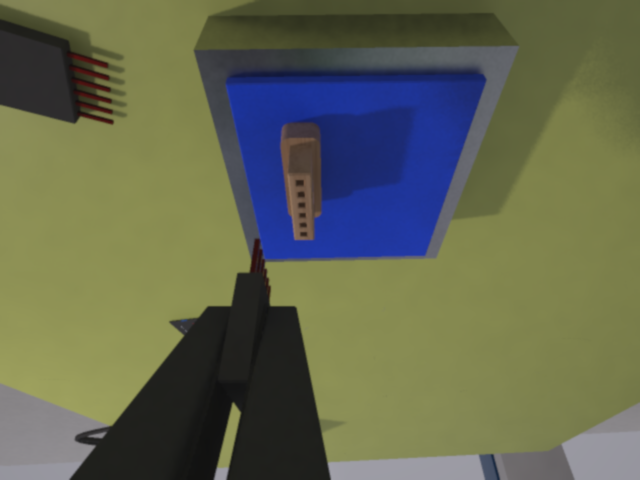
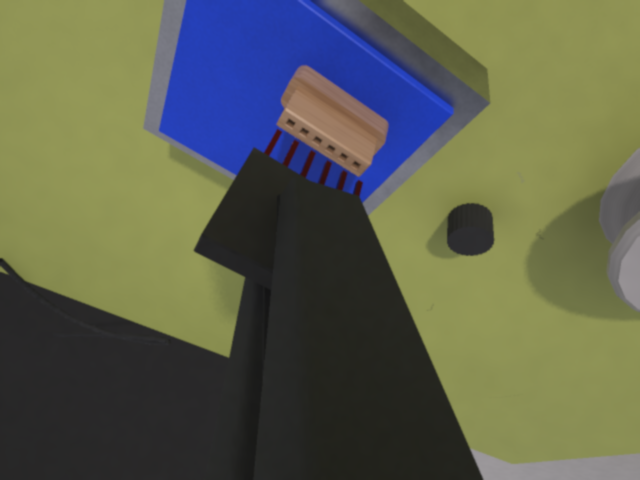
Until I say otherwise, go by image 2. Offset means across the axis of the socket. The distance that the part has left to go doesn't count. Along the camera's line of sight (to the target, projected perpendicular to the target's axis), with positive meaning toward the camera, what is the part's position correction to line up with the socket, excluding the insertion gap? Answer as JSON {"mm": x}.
{"mm": -8}
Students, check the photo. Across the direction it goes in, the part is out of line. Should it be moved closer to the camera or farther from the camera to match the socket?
Farther
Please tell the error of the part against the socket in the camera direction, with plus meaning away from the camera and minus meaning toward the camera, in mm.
-8 mm
